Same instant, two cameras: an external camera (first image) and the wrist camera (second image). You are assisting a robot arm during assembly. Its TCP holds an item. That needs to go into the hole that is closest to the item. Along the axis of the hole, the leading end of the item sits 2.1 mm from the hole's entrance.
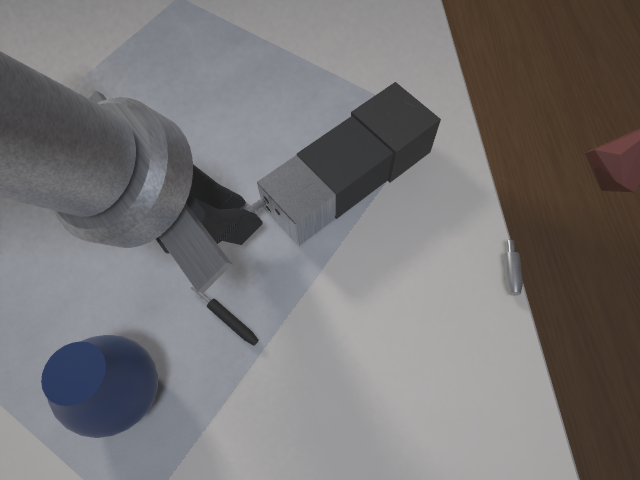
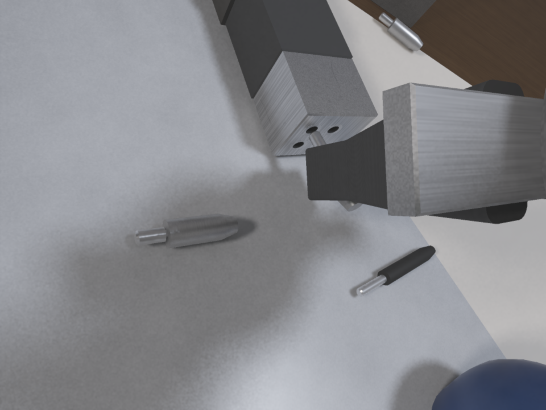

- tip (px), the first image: [264, 201]
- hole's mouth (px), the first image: [266, 199]
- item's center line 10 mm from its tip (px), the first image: [252, 209]
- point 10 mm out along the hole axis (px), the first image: [254, 208]
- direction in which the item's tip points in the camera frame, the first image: [0.72, -0.56, 0.41]
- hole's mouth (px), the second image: [311, 130]
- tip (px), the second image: [313, 133]
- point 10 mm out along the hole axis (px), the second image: [319, 149]
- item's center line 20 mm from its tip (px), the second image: [334, 169]
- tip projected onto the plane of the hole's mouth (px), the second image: [311, 129]
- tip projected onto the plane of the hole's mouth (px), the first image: [266, 199]
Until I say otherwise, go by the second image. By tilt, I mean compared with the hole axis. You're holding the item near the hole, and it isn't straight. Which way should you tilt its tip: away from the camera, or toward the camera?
toward
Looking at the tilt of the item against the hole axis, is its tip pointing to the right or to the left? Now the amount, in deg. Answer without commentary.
7 degrees left
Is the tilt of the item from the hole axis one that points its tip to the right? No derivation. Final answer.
no
